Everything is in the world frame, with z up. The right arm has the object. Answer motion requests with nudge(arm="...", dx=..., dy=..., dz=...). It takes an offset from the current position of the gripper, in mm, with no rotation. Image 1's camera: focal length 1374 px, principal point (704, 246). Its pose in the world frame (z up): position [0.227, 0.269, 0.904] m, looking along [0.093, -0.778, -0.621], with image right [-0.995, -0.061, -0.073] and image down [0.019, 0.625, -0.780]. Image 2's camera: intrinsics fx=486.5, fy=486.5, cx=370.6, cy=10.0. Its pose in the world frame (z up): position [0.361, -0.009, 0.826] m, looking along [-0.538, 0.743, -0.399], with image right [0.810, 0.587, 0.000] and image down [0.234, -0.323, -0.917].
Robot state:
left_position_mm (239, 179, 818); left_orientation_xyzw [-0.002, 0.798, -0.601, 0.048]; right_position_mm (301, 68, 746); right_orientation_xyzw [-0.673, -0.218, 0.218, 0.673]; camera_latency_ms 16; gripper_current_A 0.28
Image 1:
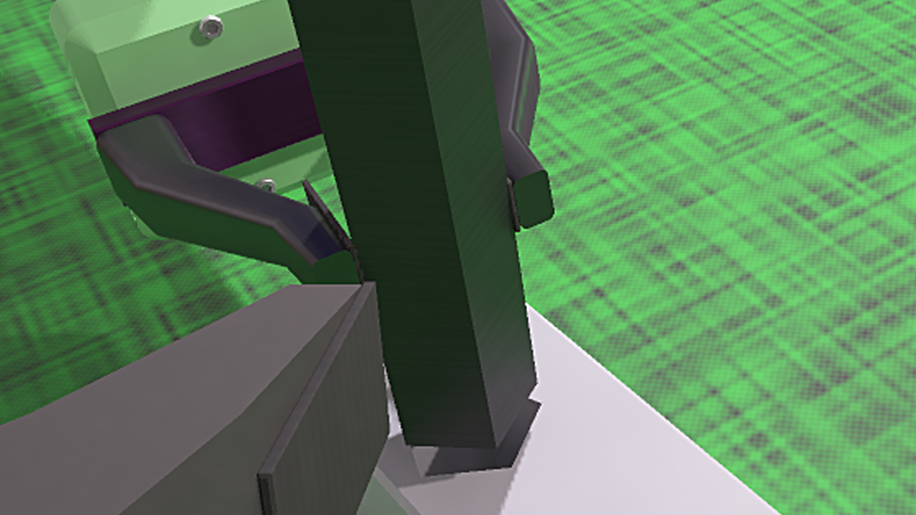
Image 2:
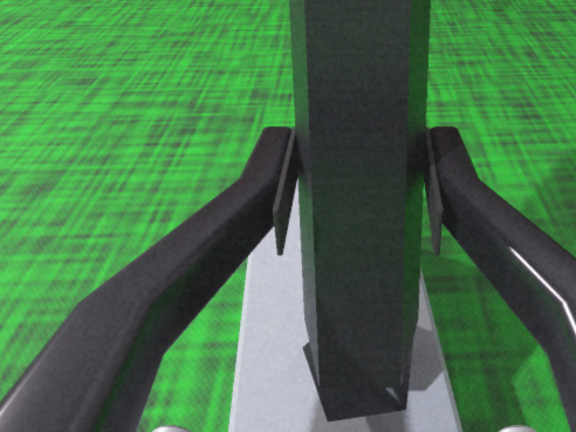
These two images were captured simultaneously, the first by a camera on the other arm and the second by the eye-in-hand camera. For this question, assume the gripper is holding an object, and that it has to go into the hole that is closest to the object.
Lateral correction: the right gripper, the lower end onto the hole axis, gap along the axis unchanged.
nudge(arm="right", dx=0, dy=0, dz=0)
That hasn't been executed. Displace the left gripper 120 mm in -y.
nudge(arm="left", dx=0, dy=-120, dz=0)
